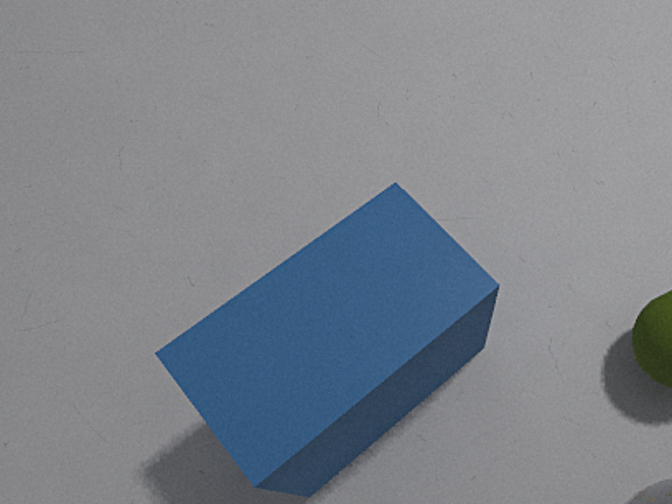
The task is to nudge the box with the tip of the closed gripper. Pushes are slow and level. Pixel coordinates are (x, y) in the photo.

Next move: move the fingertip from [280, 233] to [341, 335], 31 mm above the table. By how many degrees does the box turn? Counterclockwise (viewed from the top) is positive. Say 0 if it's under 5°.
0
